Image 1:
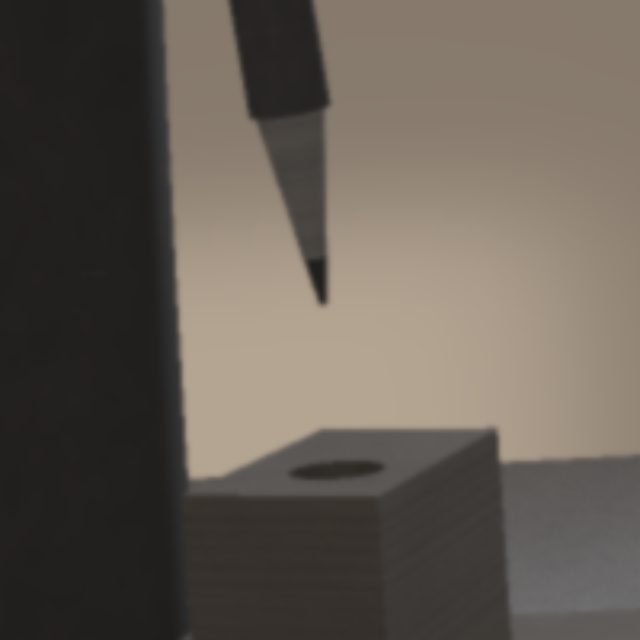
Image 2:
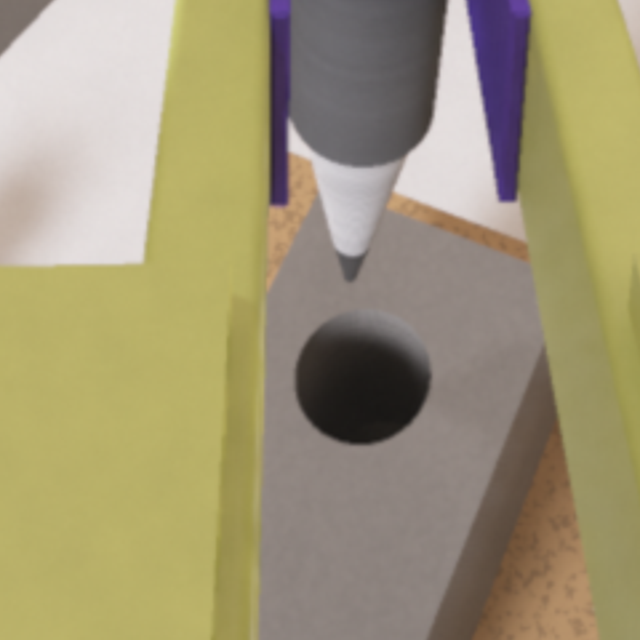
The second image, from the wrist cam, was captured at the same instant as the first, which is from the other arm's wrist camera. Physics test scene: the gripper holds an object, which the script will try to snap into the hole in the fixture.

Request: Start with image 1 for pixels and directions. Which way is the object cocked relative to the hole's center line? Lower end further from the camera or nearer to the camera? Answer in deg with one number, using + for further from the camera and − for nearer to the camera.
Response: 6

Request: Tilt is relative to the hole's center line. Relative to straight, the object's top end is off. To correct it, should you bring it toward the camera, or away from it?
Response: away

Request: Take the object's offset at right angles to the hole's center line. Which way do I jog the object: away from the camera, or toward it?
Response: away

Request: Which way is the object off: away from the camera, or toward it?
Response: toward

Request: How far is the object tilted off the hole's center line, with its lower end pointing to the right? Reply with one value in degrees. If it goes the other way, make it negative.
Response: 6

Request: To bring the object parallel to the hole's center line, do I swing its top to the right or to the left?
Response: Right
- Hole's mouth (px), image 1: (336, 470)
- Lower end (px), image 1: (323, 304)
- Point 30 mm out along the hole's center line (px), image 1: (320, 229)
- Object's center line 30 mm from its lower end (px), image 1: (282, 67)
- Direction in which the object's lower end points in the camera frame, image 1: [0.16, 0.98, 0.12]
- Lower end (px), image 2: (350, 276)
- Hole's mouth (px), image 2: (362, 375)
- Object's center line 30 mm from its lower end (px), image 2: (365, 58)
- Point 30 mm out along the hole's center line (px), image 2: (336, 236)
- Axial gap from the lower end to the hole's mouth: 20.7 mm
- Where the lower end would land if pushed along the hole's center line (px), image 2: (366, 368)
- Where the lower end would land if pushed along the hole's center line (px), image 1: (334, 471)

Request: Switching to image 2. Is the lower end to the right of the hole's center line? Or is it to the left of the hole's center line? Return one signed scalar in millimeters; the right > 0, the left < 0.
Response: 0.5
